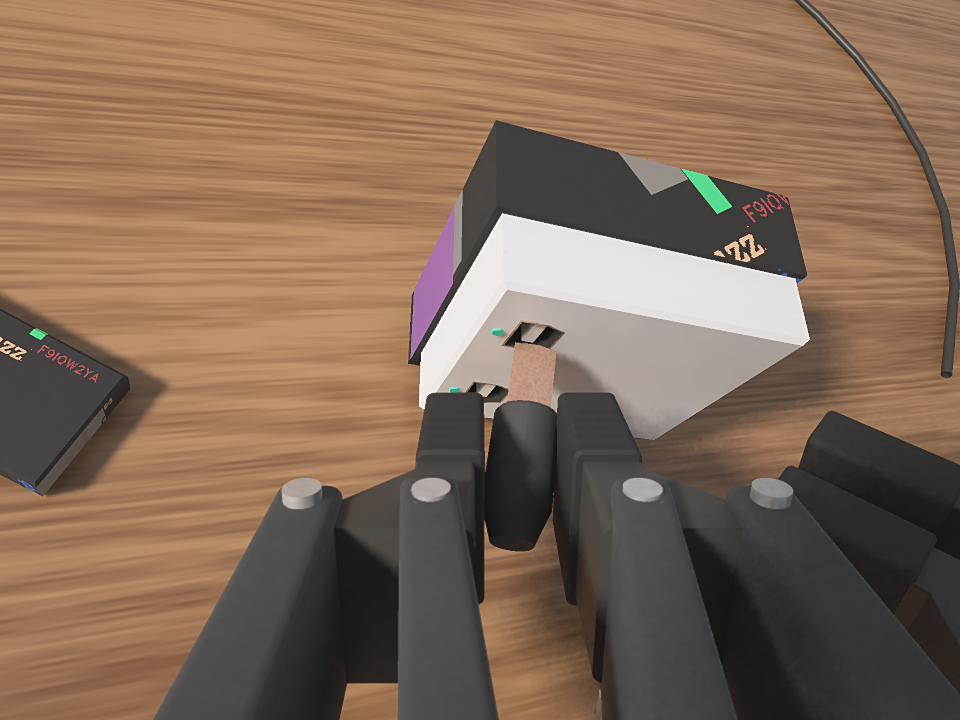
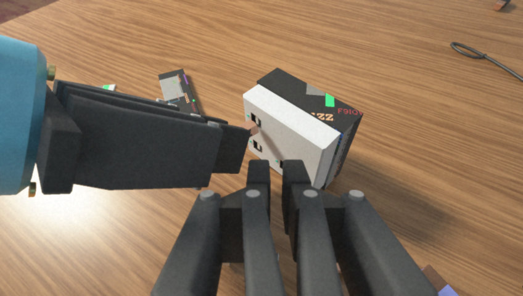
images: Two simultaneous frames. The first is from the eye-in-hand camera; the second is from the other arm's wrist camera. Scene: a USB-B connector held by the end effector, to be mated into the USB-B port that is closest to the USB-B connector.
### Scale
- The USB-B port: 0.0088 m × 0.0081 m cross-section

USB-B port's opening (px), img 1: (534, 337)
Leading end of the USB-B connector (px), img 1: (534, 356)
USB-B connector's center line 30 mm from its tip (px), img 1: (514, 517)
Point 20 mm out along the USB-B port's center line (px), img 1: (538, 444)
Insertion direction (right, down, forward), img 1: [0.00, -0.89, 0.46]
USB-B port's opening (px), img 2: (256, 120)
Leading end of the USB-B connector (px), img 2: (254, 126)
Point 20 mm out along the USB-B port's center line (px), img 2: (231, 139)
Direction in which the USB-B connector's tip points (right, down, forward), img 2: [0.80, -0.47, 0.37]
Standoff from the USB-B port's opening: 2.3 mm
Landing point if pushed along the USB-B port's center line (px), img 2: (257, 124)
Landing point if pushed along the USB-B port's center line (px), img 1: (534, 344)
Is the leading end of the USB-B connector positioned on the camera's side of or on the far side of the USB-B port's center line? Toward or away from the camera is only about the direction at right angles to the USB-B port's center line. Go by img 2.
Far side
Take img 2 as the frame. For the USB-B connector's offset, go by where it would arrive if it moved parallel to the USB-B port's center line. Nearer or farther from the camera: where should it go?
nearer
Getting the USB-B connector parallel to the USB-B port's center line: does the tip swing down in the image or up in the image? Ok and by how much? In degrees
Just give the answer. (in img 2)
Up, 8 deg
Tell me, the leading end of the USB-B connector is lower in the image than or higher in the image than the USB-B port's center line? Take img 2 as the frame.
Lower
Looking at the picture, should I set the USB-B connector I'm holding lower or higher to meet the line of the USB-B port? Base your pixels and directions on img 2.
higher
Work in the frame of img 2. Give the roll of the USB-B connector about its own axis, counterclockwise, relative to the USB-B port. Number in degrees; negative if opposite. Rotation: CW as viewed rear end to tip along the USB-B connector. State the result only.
19
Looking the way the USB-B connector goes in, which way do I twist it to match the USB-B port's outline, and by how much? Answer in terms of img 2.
Clockwise, 19°
